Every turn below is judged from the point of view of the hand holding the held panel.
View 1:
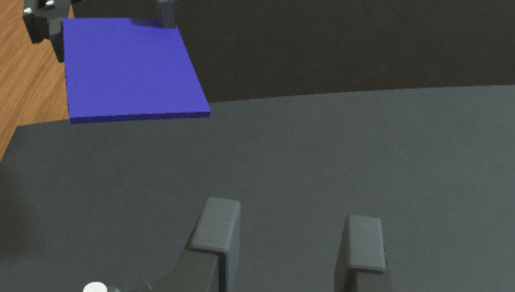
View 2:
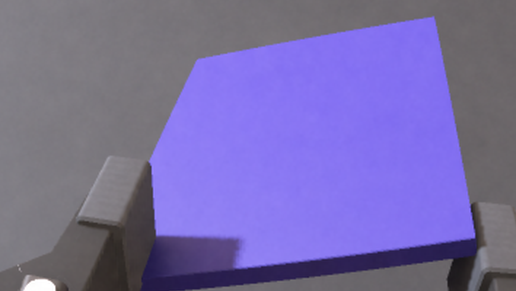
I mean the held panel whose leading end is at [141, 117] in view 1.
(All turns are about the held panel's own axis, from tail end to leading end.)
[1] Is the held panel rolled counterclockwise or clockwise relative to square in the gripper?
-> counterclockwise
